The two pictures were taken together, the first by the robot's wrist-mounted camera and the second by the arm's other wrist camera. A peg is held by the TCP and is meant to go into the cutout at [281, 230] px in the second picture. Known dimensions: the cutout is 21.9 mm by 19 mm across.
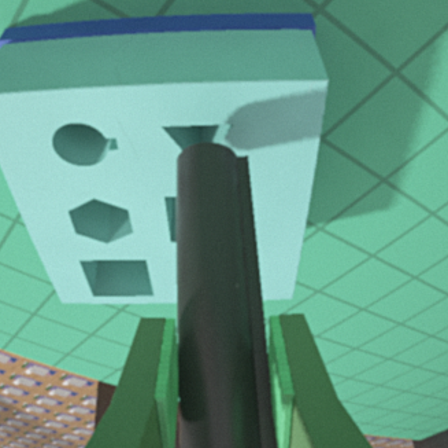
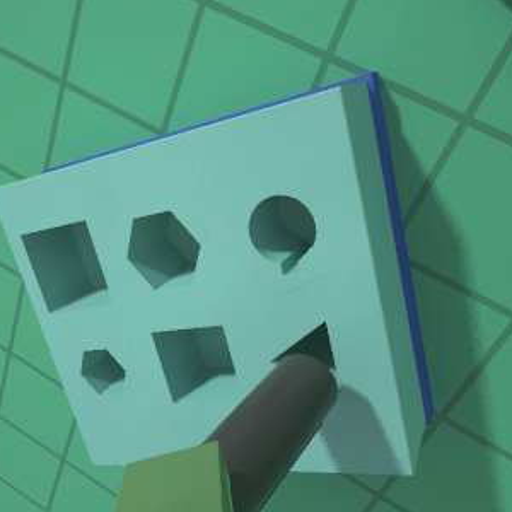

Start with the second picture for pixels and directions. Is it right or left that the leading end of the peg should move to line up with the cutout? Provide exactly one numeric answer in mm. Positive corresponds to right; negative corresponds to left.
-12.6
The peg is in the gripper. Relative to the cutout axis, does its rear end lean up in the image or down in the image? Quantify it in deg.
down, 3°
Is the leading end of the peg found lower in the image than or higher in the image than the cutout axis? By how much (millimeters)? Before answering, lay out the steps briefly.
Tip at (305, 384), cutout at (281, 230)
Gap along the axis ≈ 10.5 mm
Pushed straight in, it lands at (315, 367)
Its miss has a component of 129.9 px down in the image
Scale that way ≈ 3.32 px/mm
Offset = 129.9 / 3.32 = 39.1 mm
Final answer: lower, 39.1 mm
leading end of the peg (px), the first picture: (207, 162)
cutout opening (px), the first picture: (80, 145)
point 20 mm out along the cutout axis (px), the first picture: (68, 190)
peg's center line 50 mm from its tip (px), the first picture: (214, 321)
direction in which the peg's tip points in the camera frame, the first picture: [-0.06, -0.79, 0.60]
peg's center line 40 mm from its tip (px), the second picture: (232, 472)
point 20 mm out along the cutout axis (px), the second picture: (255, 251)
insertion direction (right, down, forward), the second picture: [0.42, -0.39, 0.82]
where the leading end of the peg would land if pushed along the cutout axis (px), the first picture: (206, 139)
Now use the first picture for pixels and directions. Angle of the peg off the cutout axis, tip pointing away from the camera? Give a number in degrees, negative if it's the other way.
-8
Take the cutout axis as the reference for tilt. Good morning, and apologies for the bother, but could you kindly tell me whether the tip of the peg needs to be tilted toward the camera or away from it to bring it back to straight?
Away
